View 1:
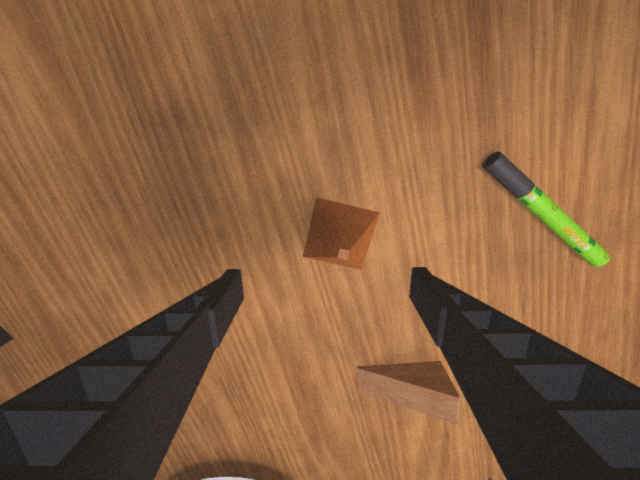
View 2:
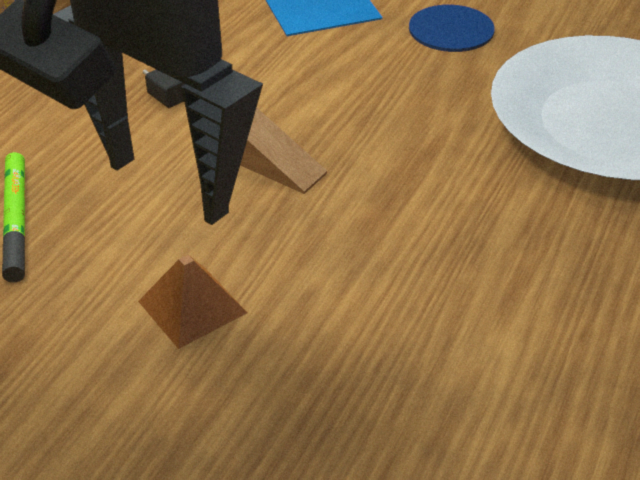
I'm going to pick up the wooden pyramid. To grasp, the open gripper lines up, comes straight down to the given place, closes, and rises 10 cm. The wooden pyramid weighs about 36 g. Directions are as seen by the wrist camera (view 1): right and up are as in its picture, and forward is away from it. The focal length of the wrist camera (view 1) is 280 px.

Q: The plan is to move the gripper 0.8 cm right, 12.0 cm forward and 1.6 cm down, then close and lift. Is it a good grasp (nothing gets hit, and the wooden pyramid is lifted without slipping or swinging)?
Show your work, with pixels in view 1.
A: Open fingertips: [289, 280] and [375, 279]
Their height above the table: 1.9 cm
Way in: clear.
Between the pads: nothing. They close 0.7 cm to the side of it.
Answer: No
